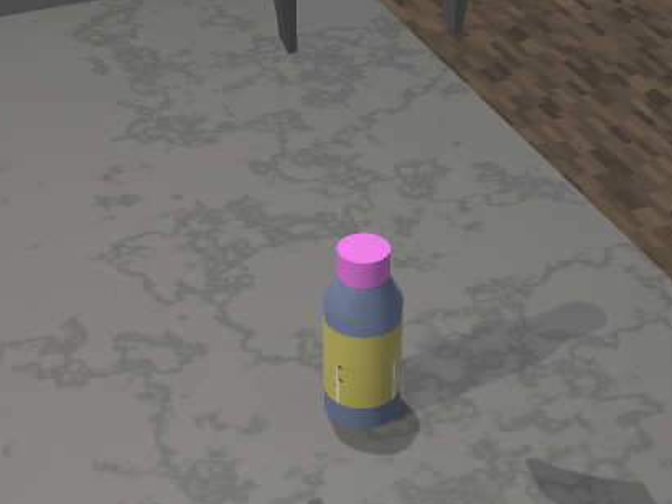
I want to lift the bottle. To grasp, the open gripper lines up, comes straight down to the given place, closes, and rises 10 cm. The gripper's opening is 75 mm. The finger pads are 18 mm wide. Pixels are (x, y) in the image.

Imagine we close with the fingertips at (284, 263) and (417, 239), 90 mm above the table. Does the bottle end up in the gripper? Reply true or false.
false
